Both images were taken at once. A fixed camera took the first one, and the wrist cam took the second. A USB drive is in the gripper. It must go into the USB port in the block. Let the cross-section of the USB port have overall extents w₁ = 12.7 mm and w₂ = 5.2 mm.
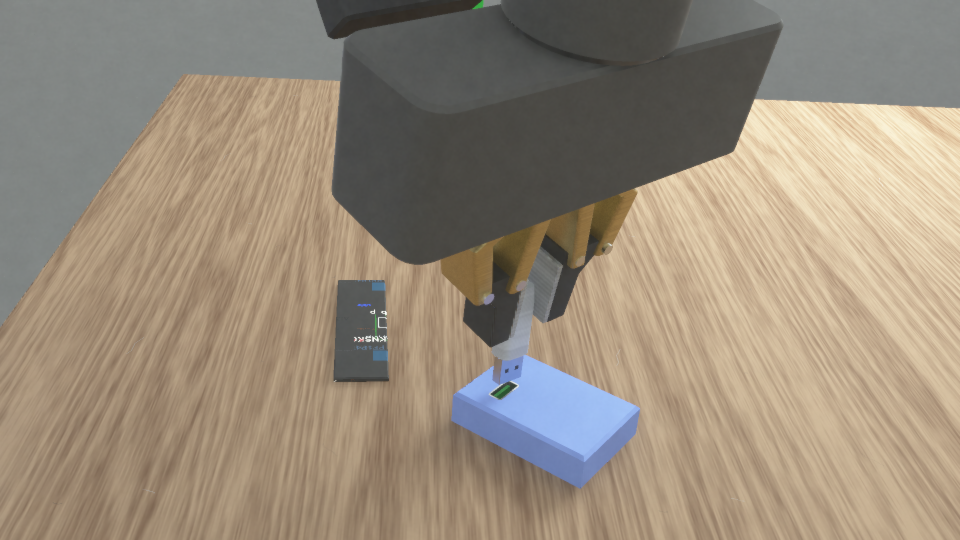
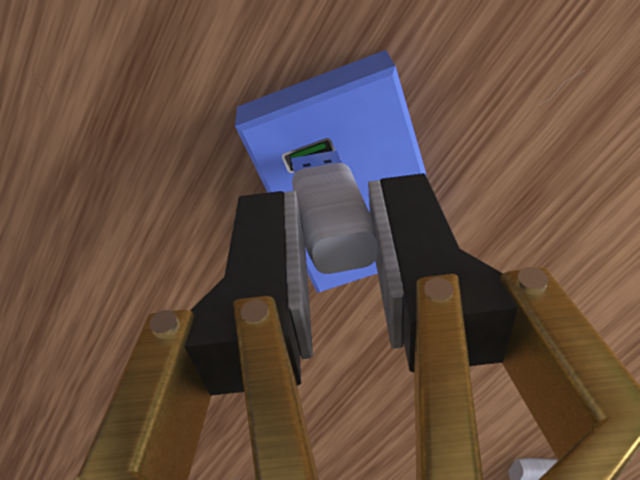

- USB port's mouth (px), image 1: (504, 389)
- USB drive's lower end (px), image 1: (506, 378)
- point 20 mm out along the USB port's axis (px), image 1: (507, 348)
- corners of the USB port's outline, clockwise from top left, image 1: (489, 394), (507, 380), (518, 385), (500, 399)
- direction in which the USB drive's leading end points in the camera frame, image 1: [-0.09, 0.90, 0.42]
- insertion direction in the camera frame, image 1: [-0.06, 0.87, 0.49]
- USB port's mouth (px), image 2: (309, 155)
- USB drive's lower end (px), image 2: (315, 161)
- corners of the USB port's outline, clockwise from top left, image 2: (283, 155), (328, 139), (334, 155), (290, 171)
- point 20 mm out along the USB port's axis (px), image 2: (314, 194)
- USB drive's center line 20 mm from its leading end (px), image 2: (327, 198)
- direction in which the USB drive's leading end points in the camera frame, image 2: [-0.14, -0.52, 0.84]
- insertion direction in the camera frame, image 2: [-0.07, -0.57, 0.82]
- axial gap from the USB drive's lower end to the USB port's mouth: 0.005 m
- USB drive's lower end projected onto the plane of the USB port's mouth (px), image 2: (313, 153)
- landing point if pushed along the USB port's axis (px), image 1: (505, 388)
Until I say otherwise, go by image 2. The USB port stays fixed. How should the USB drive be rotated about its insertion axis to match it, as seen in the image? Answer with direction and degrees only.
counterclockwise 13.4 degrees
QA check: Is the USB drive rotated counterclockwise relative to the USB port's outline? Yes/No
No
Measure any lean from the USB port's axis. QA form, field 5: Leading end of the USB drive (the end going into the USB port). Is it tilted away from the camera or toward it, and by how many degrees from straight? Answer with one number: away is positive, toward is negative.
2.3°
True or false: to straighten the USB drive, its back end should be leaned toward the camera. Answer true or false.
false
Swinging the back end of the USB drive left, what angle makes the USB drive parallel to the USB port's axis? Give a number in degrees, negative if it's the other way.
4.2
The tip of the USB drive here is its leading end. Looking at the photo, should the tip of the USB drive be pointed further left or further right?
It should be pointed further right.
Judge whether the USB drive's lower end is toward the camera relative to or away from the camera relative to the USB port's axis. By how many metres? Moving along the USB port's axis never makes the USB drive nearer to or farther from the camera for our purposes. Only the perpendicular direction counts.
0.000 m
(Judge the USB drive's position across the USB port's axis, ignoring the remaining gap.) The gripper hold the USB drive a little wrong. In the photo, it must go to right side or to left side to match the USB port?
Left side
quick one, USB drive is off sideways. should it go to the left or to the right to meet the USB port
to the left
